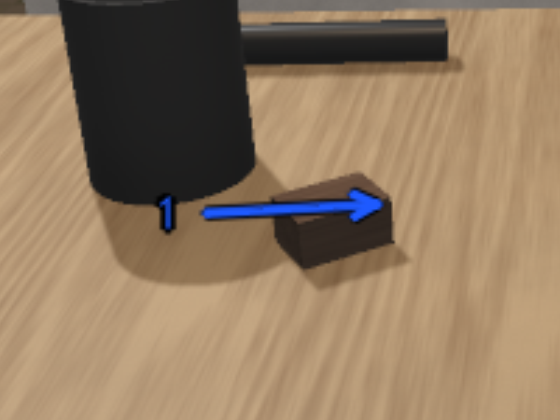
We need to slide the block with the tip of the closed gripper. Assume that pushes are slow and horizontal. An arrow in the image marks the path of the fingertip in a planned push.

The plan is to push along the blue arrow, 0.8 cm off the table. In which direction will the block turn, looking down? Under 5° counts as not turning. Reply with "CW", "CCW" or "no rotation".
CW
